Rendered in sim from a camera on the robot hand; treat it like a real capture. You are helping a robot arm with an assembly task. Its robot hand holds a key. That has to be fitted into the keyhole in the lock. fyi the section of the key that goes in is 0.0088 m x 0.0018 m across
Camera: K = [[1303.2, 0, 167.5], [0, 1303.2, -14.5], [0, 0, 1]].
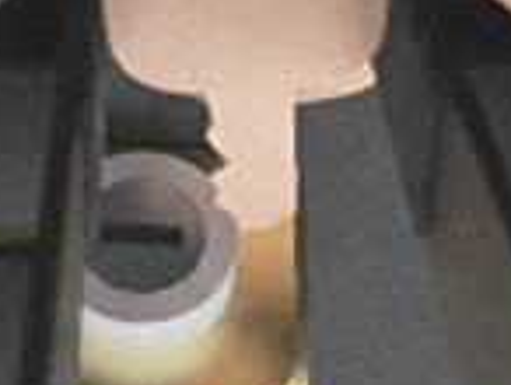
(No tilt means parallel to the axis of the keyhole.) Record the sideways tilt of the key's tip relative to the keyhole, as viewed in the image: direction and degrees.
Right, 5.8°
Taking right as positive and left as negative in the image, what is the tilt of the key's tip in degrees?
5.8°
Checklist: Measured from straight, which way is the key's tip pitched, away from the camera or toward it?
The tip is pitched 6.7° toward the camera.
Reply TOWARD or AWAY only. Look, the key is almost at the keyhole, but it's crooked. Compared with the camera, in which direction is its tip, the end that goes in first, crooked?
TOWARD
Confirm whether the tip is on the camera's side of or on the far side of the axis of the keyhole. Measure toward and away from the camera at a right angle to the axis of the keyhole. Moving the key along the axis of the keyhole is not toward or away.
camera's side
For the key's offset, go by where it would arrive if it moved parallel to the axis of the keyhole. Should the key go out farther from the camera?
Yes
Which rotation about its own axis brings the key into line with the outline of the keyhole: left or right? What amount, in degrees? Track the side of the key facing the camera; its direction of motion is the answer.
3.3° left
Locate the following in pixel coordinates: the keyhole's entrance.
[142, 234]
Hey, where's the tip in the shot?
[253, 222]
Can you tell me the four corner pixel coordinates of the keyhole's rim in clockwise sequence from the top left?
[101, 221], [184, 226], [183, 246], [99, 242]
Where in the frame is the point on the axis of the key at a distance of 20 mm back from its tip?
[248, 100]
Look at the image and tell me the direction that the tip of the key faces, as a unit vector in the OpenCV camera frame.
[0.07, 0.72, 0.69]
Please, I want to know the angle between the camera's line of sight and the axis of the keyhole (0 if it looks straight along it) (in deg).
28.2
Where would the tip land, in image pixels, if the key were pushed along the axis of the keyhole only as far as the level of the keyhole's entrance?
[248, 257]
